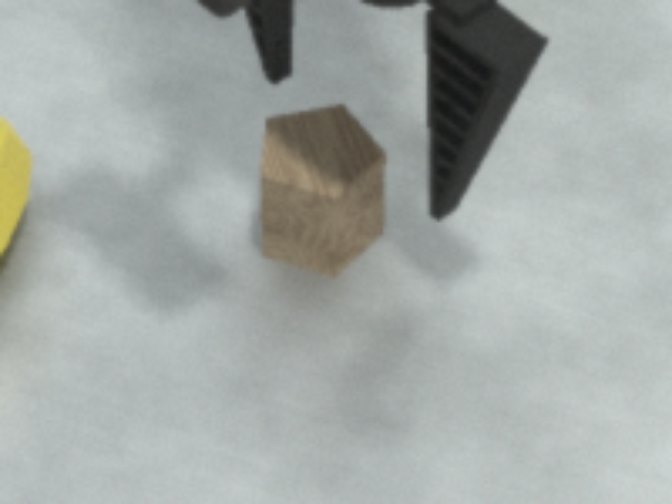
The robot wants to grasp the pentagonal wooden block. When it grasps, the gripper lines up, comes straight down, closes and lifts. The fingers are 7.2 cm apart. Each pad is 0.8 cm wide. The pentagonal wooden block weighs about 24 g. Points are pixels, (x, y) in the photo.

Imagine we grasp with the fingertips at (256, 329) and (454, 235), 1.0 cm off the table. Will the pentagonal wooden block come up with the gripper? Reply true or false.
false
